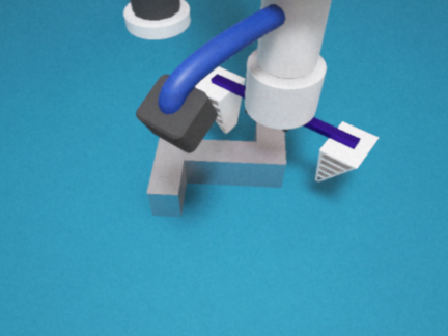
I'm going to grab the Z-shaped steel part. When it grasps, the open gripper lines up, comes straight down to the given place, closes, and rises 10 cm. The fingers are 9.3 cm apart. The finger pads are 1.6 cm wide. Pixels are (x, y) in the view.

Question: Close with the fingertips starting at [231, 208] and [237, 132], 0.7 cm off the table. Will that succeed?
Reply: Yes.
